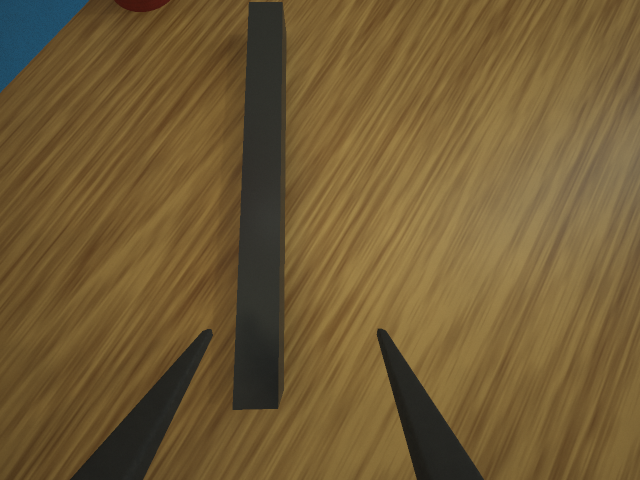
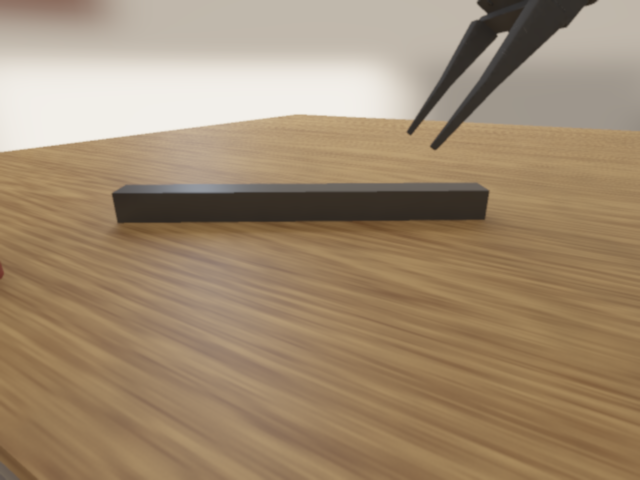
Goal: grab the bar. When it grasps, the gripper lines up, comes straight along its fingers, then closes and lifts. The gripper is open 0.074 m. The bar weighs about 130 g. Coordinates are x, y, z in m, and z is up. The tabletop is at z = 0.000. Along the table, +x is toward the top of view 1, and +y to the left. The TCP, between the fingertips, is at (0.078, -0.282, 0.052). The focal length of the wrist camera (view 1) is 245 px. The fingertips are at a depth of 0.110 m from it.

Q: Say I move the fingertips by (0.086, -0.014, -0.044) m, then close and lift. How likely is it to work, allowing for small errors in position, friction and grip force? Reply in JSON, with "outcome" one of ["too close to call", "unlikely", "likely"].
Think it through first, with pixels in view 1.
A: Open fingertips: (269, 188) and (376, 189)
Their height above the table: 0.008 m
Way in: a finger hits the bar at (261, 198).
Answer: {"outcome": "unlikely"}

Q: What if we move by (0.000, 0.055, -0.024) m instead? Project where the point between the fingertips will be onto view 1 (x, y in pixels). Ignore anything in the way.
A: (197, 323)

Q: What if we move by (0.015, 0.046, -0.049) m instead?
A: (231, 292)

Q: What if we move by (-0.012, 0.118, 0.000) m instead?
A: (22, 362)
